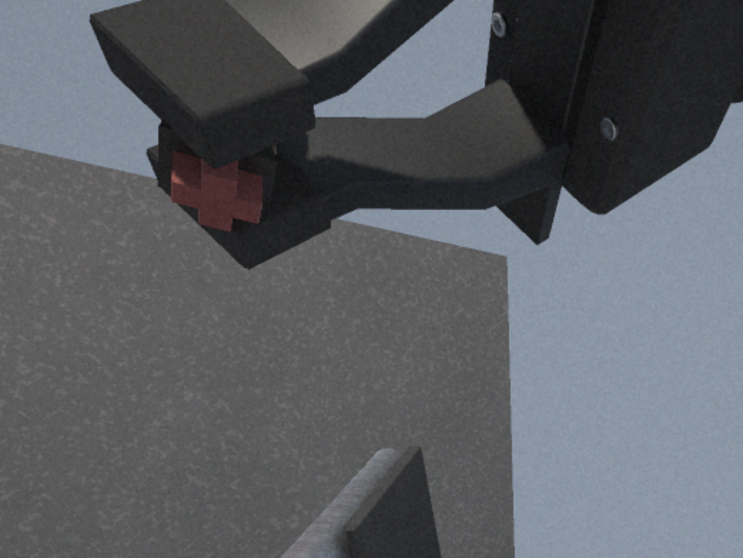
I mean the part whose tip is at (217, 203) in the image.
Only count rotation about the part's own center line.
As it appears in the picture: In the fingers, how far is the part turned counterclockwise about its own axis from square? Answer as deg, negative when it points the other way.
-16
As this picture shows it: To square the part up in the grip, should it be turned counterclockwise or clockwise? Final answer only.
counterclockwise
